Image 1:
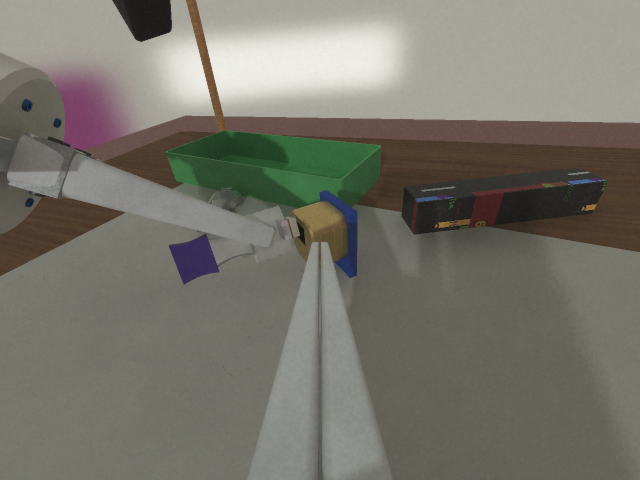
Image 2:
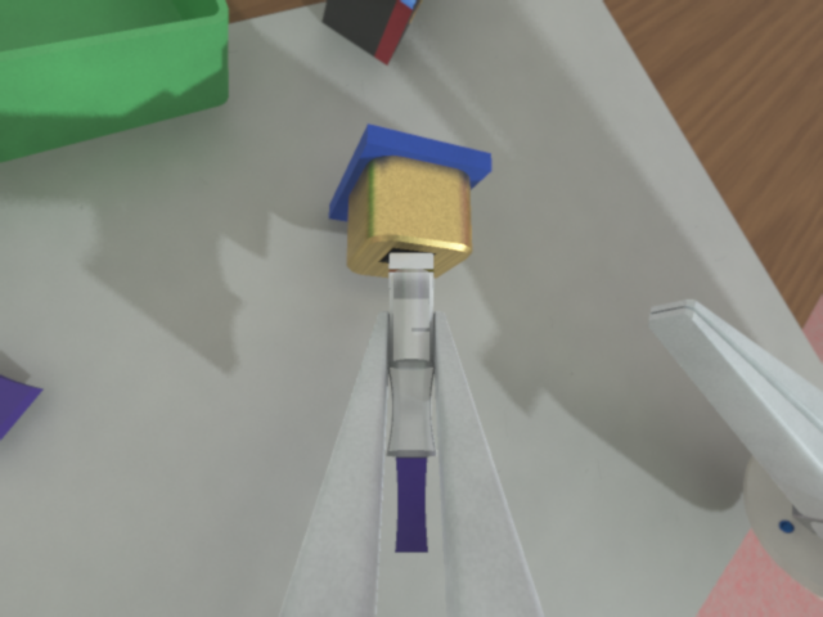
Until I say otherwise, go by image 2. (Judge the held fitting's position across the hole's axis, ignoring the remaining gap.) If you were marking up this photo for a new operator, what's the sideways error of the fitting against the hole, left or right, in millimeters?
Right, 1.5 mm
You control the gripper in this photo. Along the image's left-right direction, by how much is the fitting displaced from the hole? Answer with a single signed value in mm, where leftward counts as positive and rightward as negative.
-1.5 mm
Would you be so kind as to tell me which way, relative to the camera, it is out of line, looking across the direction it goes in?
Toward the camera
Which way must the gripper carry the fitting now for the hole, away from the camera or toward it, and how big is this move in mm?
Away from the camera, 6.3 mm.
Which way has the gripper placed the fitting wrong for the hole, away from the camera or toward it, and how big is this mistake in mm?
Toward the camera, 6.3 mm.
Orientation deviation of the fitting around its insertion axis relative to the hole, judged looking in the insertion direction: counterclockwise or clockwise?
counterclockwise
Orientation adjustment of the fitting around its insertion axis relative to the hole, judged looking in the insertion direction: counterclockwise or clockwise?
clockwise
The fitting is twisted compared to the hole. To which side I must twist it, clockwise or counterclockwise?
Clockwise
